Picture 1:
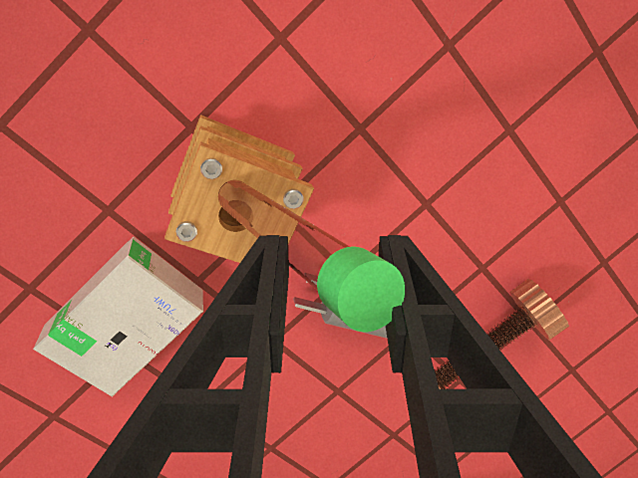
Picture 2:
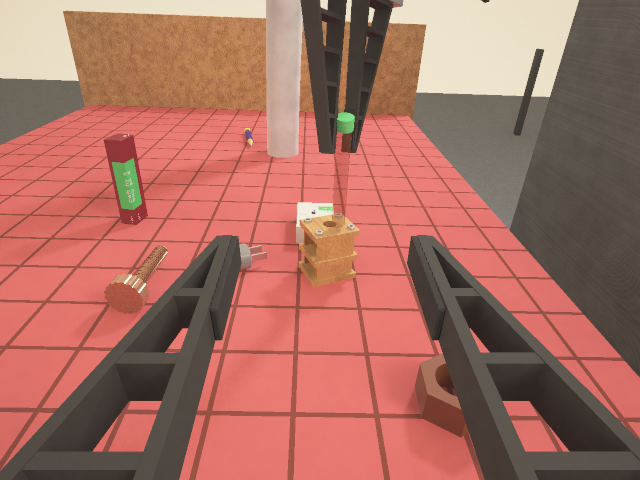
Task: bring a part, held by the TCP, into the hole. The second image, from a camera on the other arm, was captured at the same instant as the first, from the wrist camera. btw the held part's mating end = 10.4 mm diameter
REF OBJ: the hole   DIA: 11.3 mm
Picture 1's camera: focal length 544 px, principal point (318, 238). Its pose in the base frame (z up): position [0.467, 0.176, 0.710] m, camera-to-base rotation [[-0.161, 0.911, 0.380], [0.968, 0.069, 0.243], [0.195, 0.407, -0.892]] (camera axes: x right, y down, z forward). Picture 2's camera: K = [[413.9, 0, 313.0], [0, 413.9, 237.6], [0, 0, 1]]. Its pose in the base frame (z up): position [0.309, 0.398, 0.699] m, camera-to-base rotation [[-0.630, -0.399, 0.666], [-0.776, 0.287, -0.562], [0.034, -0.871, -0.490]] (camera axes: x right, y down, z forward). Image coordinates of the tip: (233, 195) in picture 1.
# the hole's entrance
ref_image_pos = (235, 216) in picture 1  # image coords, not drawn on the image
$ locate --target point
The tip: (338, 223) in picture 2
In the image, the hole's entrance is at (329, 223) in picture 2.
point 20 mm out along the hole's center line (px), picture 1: (239, 241)
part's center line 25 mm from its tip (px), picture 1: (255, 211)
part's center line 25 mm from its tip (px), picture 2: (339, 199)
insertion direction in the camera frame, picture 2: [-0.03, 0.87, 0.49]
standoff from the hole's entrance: 2.9 mm
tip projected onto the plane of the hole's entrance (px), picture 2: (337, 227)
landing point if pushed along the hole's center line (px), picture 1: (233, 192)
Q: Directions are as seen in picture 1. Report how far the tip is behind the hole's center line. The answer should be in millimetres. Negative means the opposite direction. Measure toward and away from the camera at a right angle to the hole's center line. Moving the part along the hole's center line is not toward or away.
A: -8.2
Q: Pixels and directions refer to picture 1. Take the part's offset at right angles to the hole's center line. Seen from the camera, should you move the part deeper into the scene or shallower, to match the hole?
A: Deeper
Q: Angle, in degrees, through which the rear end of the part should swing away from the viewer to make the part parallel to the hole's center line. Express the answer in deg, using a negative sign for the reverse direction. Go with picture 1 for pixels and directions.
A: 7
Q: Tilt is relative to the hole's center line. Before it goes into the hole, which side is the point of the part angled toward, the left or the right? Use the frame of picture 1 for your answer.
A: It's angled toward the left.
